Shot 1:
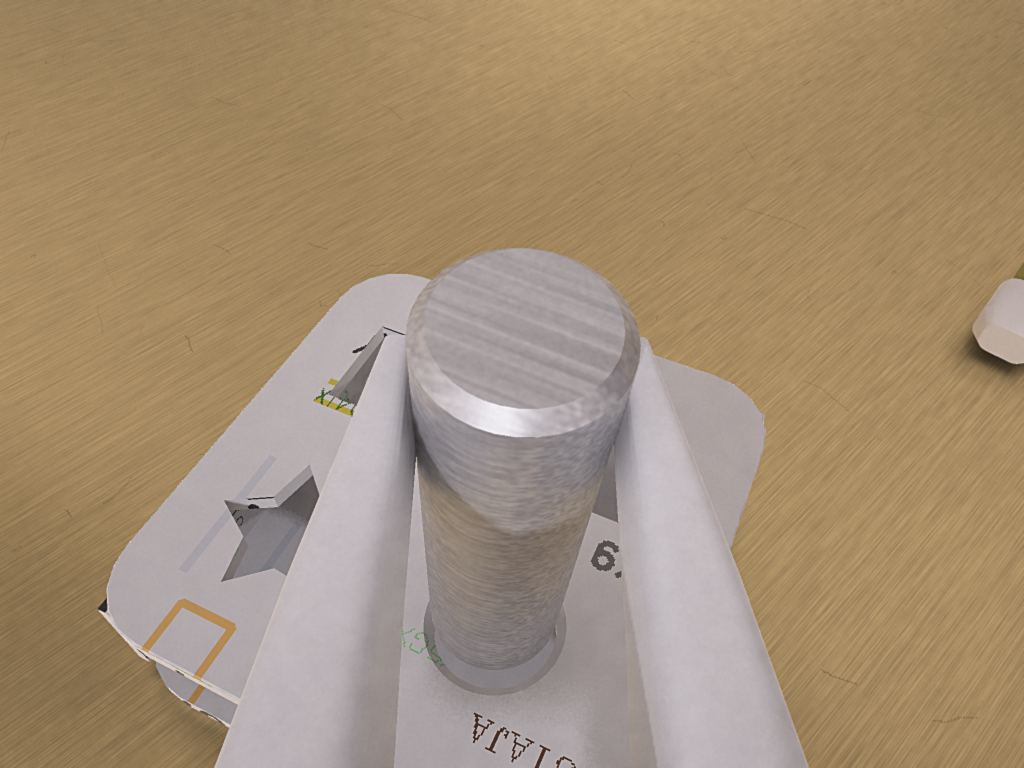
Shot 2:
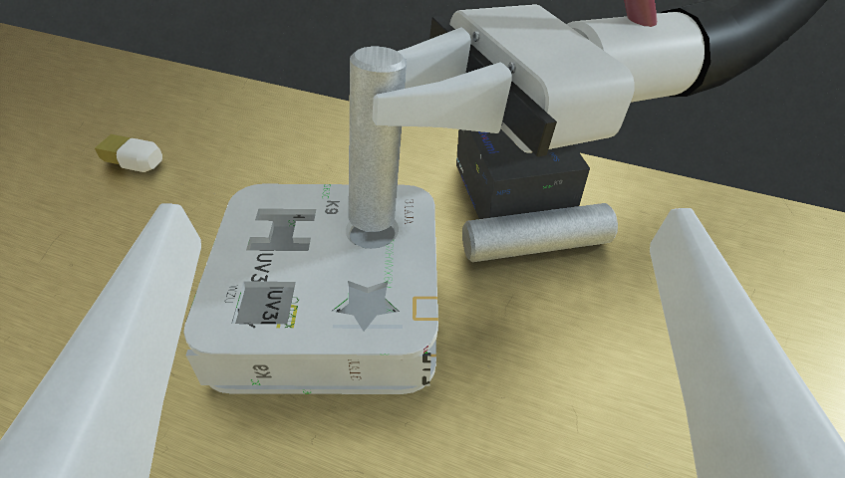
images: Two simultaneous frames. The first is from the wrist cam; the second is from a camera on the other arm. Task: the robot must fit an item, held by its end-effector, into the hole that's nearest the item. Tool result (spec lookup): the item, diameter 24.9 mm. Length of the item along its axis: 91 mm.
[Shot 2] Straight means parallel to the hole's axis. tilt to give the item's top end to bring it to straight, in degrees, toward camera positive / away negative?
+4.6°

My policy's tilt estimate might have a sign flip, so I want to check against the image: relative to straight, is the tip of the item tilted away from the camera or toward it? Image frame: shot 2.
The tip is tilted toward the camera.

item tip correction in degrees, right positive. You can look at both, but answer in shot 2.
5.0
